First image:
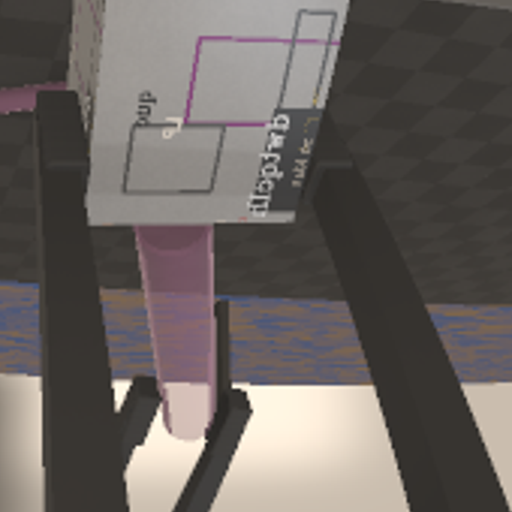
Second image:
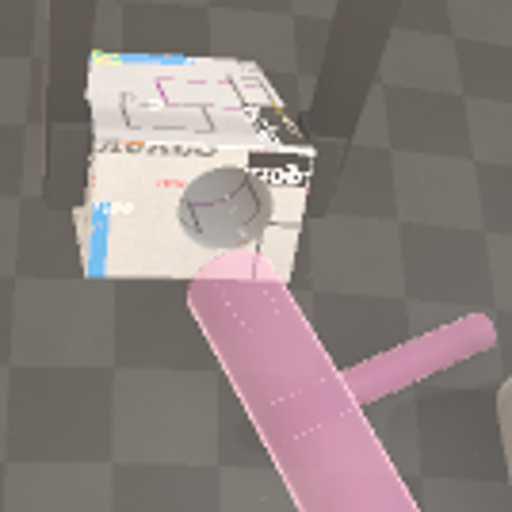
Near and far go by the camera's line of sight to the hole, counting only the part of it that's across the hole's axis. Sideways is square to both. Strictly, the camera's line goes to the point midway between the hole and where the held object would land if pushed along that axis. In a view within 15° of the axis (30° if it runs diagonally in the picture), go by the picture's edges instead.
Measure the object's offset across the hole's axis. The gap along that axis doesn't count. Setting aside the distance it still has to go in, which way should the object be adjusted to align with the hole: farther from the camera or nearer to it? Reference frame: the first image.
Nearer

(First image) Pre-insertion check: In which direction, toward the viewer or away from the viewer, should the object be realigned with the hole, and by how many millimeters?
Toward the viewer, 5.9 mm

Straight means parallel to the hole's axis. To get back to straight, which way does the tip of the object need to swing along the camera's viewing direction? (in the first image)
Away from the camera

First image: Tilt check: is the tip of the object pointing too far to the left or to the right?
left

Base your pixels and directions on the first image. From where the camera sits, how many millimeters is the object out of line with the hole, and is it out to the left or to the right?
3.7 mm, to the left

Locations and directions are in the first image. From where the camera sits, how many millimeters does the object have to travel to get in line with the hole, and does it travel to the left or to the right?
3.7 mm, to the right
